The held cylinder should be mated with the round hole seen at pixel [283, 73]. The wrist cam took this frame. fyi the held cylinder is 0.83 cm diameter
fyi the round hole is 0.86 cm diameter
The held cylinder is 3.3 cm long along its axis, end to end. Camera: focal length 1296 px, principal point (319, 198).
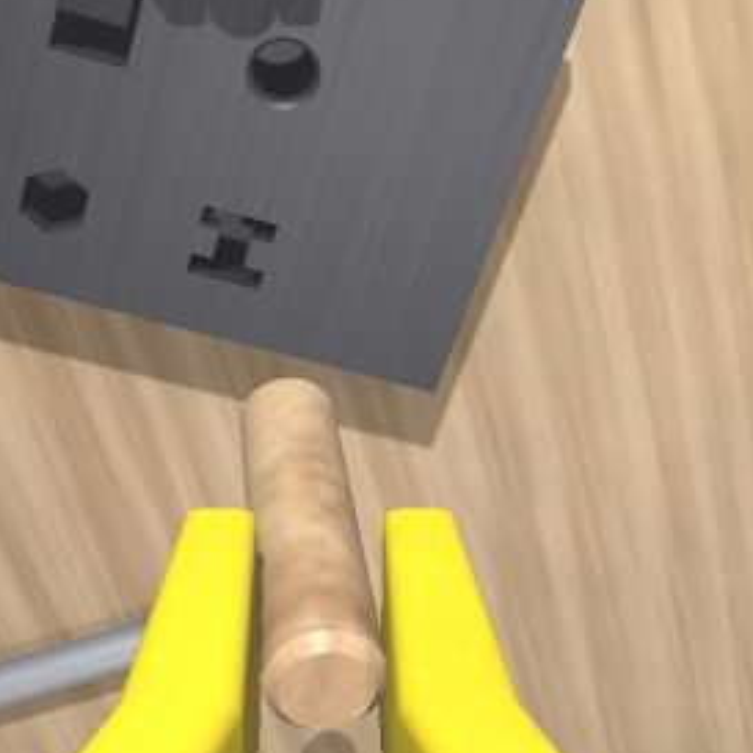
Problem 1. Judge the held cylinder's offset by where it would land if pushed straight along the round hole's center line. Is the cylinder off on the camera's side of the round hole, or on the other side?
the other side
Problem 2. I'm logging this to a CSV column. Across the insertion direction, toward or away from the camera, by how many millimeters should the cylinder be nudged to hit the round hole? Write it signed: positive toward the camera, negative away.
9.3
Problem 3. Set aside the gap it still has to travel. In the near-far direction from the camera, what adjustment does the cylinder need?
Move it nearer the camera.
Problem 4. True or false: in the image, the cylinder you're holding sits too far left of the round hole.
False
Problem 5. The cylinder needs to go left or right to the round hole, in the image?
Left
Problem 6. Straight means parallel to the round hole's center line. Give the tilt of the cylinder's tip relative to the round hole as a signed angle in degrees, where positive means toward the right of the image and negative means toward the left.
-6°
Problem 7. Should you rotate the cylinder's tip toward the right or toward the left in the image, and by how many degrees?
Toward the right, 6°
